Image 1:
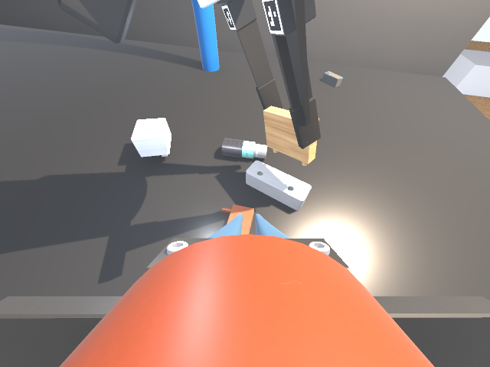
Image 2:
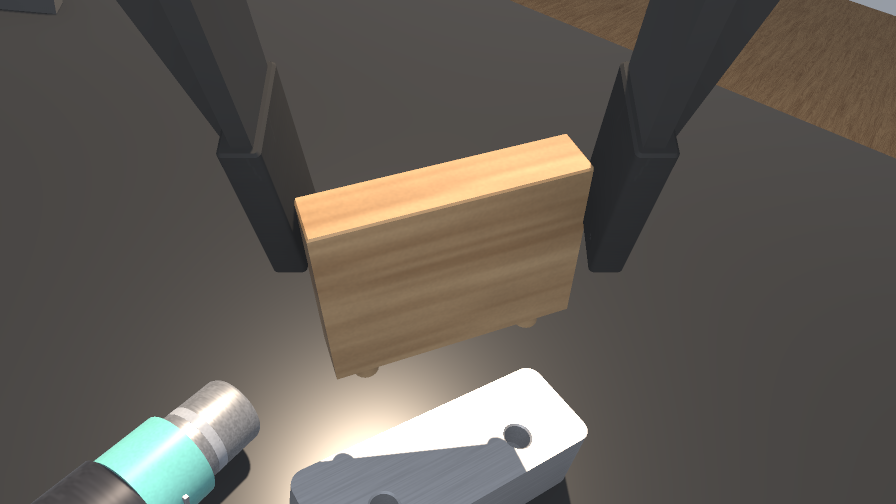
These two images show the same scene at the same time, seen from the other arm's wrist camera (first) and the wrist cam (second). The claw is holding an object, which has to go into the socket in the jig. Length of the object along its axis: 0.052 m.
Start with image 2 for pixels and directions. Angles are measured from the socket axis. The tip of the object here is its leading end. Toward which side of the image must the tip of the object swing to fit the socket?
Left
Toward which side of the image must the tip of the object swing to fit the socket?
Left
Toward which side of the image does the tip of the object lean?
Right
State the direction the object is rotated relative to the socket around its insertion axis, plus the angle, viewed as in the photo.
clockwise, 13.9°
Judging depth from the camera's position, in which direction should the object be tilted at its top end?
Away from the camera's position
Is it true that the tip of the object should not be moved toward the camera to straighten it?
No
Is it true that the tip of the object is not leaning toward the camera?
Yes
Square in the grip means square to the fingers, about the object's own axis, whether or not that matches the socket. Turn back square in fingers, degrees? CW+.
+20.5°
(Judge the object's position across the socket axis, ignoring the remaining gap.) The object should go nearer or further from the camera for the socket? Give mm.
Nearer, 15.8 mm.
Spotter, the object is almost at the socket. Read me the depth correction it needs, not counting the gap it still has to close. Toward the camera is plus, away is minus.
+15.8 mm
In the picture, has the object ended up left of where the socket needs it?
Yes
